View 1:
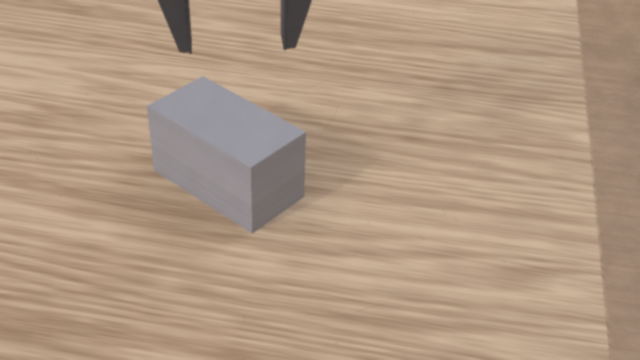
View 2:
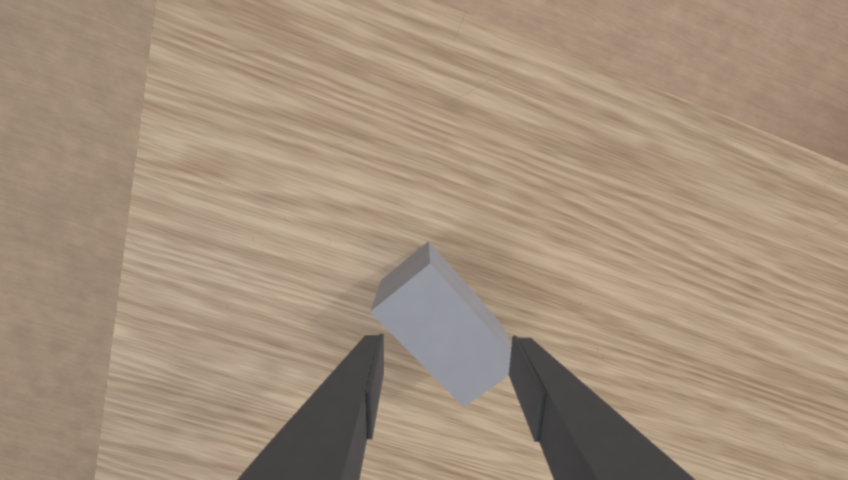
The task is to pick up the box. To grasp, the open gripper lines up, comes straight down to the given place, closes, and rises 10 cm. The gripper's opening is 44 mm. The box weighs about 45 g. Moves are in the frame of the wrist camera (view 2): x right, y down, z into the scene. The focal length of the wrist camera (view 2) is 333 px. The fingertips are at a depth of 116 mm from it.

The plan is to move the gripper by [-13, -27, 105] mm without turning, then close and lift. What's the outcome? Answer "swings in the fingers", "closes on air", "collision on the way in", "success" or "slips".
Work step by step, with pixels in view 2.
Open fingertips: [383, 258] and [450, 259]
Their height above the table: 10 mm
Way in: a finger hits the box at [455, 291].
Answer: collision on the way in

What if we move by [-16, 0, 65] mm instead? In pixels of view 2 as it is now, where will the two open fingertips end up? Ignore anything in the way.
[368, 312] and [449, 314]

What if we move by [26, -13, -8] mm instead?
[461, 320] and [596, 322]
